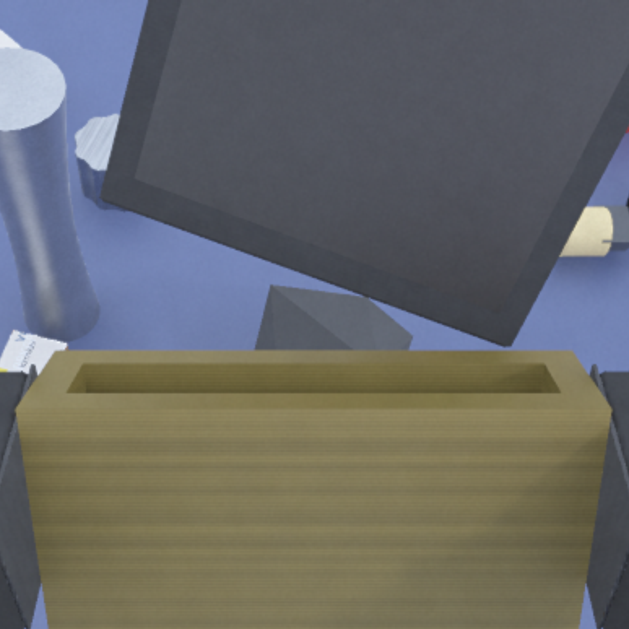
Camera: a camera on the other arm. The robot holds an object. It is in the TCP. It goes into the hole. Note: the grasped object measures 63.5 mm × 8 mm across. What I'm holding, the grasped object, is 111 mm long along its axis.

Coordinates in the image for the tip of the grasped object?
[311, 268]

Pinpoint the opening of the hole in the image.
[313, 377]

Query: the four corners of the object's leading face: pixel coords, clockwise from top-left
[114, 187], [499, 328], [504, 347], [103, 201]

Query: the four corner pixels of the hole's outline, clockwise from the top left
[83, 363], [544, 363], [561, 393], [65, 393]

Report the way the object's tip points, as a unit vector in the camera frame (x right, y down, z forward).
[-0.34, 0.77, 0.53]

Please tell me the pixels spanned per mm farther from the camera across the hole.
2.7

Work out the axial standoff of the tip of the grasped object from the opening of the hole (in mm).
11.3 mm

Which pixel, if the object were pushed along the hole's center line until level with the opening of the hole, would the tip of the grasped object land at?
[311, 340]

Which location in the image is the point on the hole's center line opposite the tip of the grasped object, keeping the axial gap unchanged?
[313, 299]

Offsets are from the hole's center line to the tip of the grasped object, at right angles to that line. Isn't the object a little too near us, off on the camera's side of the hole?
No

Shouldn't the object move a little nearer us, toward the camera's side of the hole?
Yes

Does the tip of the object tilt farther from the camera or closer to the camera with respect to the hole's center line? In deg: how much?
Farther, 8 deg

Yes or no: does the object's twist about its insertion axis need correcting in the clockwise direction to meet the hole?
No

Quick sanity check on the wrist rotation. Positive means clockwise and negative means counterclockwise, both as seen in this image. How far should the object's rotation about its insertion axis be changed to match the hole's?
-2°
